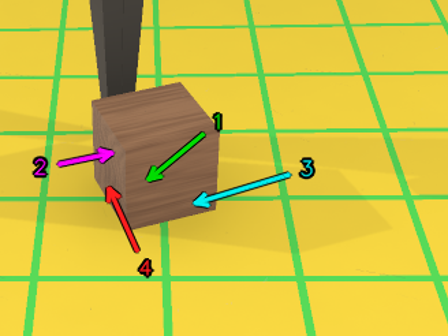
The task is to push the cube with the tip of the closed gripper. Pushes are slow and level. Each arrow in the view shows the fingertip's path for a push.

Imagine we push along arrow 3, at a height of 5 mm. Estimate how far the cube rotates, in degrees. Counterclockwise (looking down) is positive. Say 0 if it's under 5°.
-21
